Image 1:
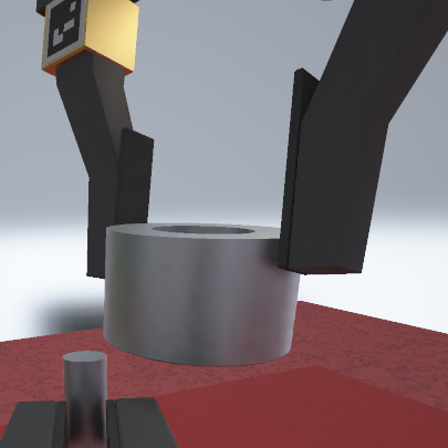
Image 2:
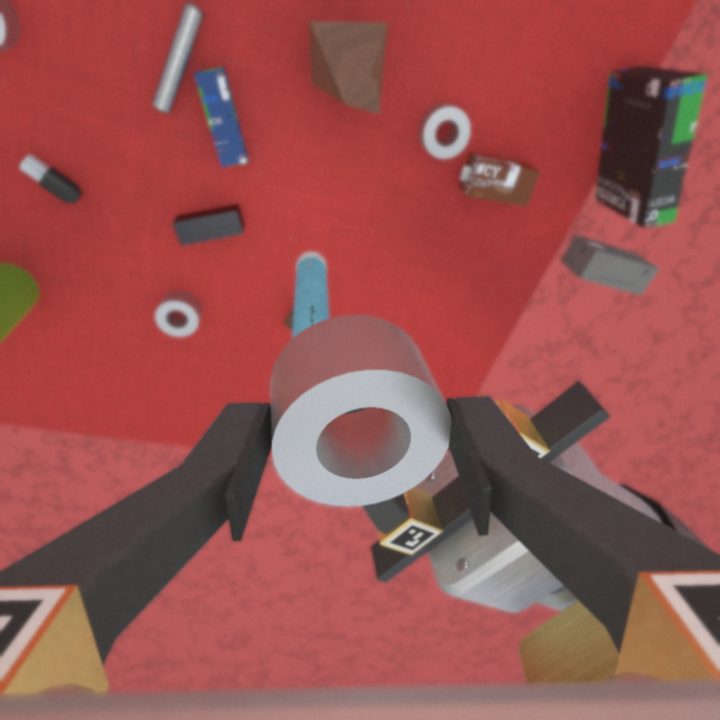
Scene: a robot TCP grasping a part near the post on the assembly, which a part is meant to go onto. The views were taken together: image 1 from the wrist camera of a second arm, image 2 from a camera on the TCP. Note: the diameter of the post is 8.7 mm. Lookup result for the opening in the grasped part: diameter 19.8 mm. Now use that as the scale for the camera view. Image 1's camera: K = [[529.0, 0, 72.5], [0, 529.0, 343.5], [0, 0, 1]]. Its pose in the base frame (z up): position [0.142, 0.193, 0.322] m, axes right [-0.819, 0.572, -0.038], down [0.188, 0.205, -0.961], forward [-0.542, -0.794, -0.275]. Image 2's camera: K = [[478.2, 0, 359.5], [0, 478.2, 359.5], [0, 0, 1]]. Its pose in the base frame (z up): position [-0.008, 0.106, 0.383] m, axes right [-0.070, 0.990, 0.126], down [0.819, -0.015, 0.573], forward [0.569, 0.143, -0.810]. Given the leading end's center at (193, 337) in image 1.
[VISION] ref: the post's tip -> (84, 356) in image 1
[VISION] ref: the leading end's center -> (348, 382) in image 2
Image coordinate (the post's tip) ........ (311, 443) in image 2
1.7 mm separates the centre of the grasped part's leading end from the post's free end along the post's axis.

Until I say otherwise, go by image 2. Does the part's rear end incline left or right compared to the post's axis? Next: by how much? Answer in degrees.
4.8 degrees right

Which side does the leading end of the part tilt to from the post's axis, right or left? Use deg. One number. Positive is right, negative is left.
-4.8

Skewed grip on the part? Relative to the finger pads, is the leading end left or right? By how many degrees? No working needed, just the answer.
9.1 degrees left

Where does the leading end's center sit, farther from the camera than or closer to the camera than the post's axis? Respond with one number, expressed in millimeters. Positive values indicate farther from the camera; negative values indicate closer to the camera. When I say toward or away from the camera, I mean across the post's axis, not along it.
-21.0

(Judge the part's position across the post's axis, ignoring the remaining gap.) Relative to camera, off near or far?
Near
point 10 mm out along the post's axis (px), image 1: (82, 306)
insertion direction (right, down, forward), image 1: [0.04, 0.97, 0.23]
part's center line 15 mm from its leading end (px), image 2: (358, 422)
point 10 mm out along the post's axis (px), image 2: (311, 471)
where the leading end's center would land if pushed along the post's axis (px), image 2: (348, 378)
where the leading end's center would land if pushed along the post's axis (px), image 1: (193, 345)

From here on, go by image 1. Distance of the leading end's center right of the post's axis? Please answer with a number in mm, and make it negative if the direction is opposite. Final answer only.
22.0
